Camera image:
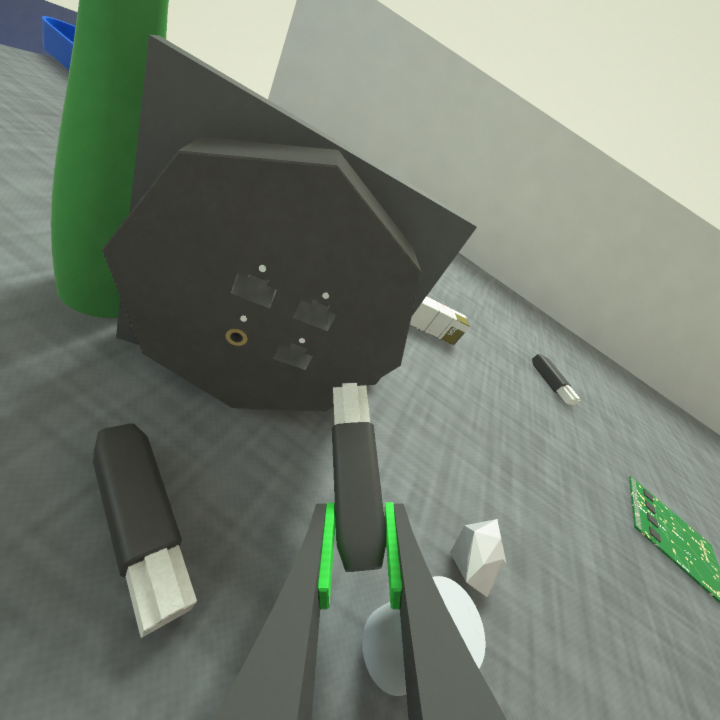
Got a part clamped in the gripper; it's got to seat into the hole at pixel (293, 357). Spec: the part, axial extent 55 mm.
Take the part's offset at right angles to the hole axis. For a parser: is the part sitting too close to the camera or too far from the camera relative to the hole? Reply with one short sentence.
It is too far from the camera.
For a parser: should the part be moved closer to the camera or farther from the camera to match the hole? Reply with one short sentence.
It should be moved closer to the camera.
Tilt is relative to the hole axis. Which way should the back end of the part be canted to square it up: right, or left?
It should be canted left.
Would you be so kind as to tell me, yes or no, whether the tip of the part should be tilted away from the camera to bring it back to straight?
Yes
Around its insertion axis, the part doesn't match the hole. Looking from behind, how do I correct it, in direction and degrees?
Clockwise by 28°
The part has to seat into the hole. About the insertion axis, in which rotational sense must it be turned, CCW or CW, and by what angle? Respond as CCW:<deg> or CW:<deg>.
CW:28
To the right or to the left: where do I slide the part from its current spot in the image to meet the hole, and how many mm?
To the left, 21 mm
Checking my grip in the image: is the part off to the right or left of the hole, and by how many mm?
Right, 21 mm
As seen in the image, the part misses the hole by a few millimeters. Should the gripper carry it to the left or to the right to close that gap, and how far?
To the left, 21 mm
